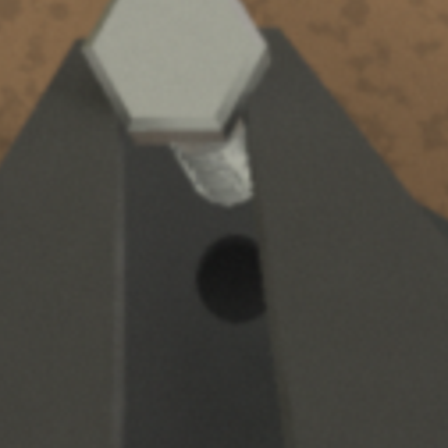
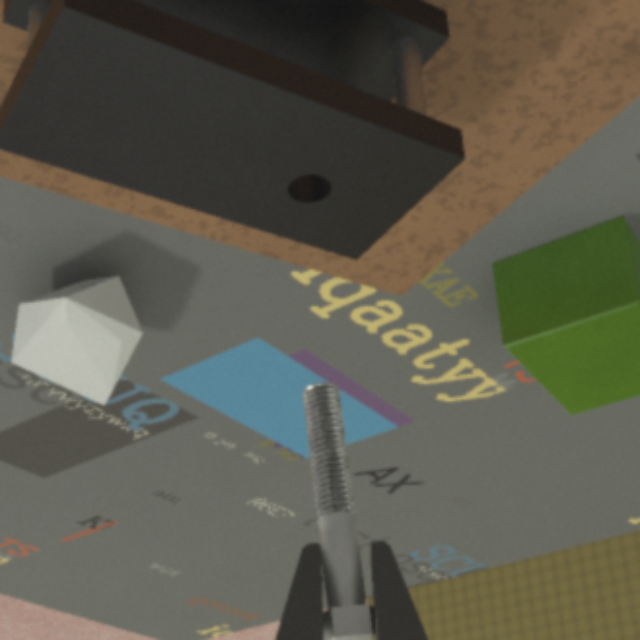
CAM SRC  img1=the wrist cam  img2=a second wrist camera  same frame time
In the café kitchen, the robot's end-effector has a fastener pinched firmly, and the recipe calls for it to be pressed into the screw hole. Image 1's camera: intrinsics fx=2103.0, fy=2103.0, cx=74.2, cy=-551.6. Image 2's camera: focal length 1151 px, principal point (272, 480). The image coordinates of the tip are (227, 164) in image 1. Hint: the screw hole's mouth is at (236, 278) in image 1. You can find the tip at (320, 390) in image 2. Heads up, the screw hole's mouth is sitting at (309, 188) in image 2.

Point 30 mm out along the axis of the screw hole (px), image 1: (231, 234)
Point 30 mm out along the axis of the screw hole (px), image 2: (318, 342)
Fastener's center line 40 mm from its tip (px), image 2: (350, 632)
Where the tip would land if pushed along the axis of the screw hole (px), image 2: (309, 204)
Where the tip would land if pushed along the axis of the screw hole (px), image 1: (234, 229)
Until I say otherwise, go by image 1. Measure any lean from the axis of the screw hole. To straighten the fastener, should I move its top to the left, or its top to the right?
Top to the right
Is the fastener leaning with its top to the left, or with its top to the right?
Top to the left
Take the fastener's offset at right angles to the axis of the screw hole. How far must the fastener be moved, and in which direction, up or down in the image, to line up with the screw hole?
4.2 mm down
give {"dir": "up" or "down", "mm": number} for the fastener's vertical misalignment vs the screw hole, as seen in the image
{"dir": "up", "mm": 4.2}
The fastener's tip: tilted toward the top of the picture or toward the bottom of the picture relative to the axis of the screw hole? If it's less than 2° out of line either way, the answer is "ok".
ok
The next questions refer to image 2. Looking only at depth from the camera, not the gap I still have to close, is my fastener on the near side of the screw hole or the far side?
It's on the far side.
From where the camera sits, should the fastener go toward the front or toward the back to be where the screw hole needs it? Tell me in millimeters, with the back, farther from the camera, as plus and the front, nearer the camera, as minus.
-4.2 mm
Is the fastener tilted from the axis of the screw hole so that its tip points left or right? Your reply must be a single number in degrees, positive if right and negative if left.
-3
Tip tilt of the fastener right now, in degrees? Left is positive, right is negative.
+3°
